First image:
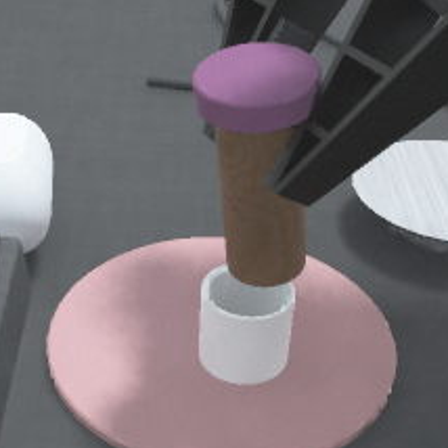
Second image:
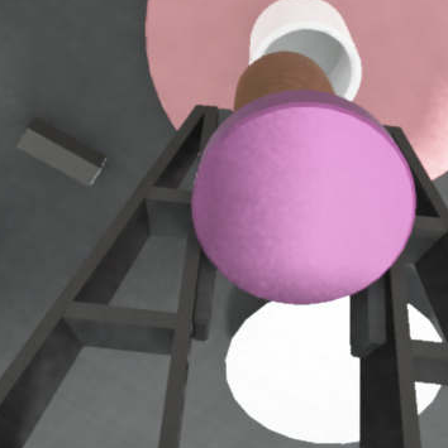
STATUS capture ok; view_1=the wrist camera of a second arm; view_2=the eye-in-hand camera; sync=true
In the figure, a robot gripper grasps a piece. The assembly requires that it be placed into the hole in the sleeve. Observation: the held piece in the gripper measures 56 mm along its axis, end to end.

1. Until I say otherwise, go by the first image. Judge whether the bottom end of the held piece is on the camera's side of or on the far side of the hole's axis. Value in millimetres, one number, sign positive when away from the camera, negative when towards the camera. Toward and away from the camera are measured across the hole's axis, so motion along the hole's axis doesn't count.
-3.8
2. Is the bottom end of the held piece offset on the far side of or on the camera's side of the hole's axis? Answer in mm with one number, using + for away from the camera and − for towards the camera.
-3.8
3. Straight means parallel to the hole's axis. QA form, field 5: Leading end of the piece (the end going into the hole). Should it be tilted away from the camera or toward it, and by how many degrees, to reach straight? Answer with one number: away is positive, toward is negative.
-6°
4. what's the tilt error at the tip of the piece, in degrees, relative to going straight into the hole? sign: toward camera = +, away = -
-6°
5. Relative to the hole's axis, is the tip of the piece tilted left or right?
right
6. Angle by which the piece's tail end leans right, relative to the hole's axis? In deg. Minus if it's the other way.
-6
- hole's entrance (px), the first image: (248, 289)
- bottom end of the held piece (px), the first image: (266, 260)
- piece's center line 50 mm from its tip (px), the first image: (257, 93)
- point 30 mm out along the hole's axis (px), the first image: (256, 197)
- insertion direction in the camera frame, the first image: [-0.04, 0.80, 0.60]
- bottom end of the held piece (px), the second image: (283, 98)
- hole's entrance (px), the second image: (304, 75)
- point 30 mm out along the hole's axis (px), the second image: (315, 133)
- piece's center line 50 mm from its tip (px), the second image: (300, 193)
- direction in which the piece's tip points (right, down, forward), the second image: [0.04, -0.30, 0.95]
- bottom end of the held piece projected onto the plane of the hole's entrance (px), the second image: (281, 76)
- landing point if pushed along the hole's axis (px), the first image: (262, 299)
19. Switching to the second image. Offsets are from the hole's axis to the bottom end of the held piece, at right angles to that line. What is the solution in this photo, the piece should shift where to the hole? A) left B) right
B
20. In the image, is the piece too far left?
Yes
